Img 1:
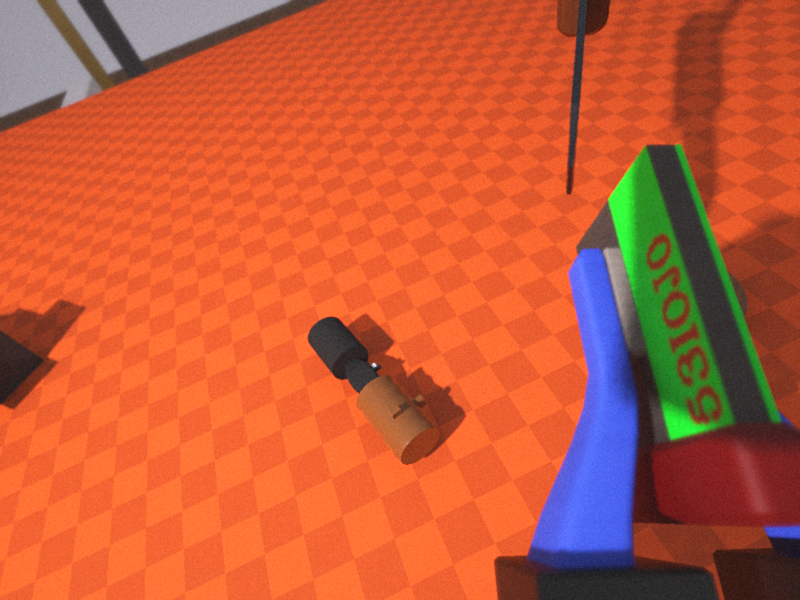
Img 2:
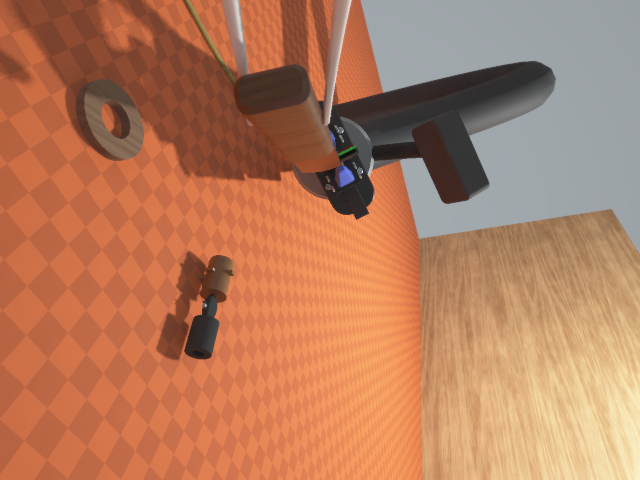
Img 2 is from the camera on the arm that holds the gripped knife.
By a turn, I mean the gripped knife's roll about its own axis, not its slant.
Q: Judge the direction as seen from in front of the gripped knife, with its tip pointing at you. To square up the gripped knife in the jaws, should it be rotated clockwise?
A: no
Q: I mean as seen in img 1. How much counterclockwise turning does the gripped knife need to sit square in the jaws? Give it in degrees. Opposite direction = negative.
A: 9
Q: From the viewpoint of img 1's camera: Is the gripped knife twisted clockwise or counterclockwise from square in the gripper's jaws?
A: clockwise
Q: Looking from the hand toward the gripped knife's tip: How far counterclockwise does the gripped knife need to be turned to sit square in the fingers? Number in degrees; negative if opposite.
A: -9
